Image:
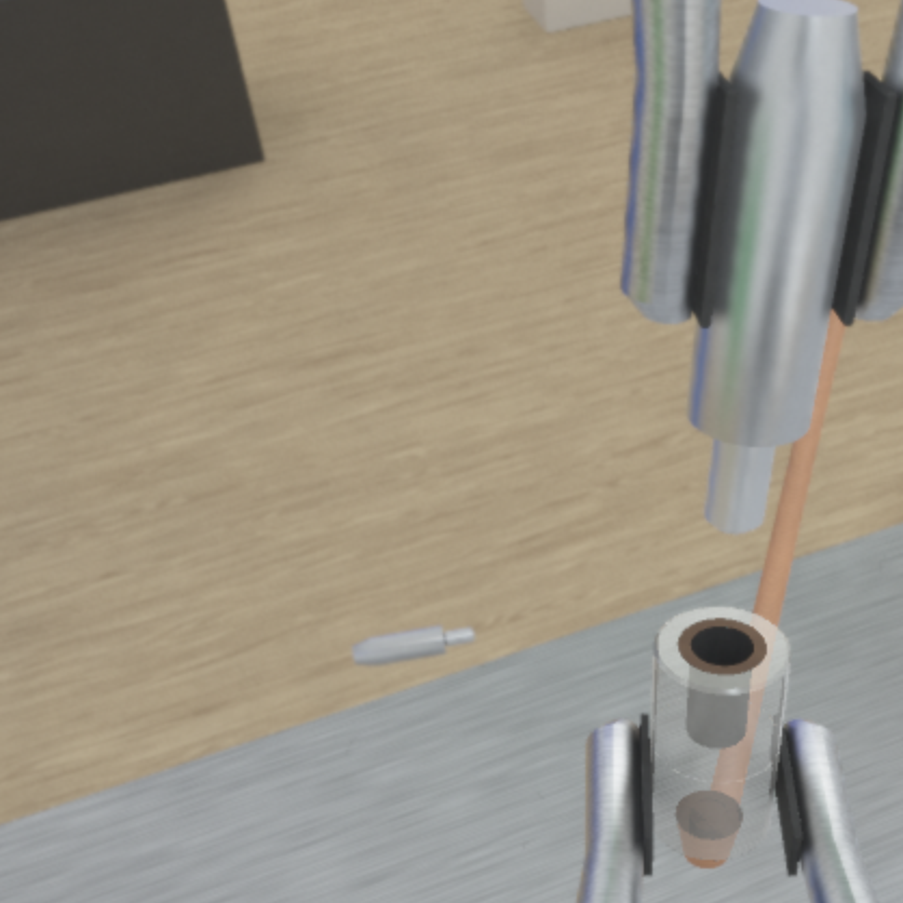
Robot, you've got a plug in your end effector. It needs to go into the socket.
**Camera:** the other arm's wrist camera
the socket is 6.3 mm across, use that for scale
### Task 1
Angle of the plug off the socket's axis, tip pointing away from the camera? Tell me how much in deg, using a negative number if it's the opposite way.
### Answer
-0.8

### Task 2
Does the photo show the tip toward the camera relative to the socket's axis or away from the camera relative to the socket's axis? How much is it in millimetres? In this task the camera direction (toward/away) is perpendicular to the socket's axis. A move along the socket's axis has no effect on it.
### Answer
0 mm

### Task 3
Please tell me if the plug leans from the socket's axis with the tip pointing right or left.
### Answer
left

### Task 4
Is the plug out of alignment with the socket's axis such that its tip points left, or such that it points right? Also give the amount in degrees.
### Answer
left, 3.2 deg

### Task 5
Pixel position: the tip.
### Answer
(732, 522)

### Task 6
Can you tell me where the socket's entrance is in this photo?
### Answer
(722, 646)

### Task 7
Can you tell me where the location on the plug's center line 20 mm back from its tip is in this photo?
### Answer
(762, 317)

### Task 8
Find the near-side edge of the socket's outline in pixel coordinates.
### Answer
(720, 666)

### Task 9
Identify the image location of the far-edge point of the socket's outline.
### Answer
(723, 626)

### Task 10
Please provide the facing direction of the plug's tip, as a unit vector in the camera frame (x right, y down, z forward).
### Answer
[-0.06, 0.79, 0.61]

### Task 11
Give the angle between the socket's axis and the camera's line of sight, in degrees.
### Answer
50.9 deg

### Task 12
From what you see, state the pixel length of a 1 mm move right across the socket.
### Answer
10.2

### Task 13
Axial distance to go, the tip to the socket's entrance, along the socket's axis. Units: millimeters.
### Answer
15 mm

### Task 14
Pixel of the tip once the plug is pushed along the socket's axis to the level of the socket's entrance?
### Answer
(722, 647)

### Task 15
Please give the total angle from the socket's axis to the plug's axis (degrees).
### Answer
3.3 deg
